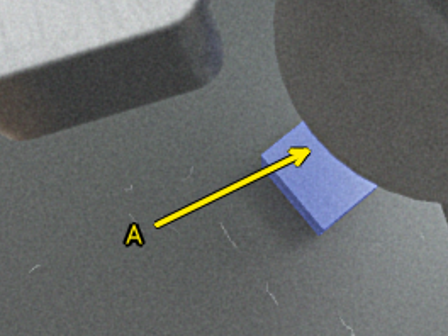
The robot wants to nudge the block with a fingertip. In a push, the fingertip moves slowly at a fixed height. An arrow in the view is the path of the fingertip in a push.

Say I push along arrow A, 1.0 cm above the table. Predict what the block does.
It slides, and turns clockwise by about 45° (seen from above).

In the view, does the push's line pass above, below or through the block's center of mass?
Above it

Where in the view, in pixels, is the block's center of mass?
[319, 173]

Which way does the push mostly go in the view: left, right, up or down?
right
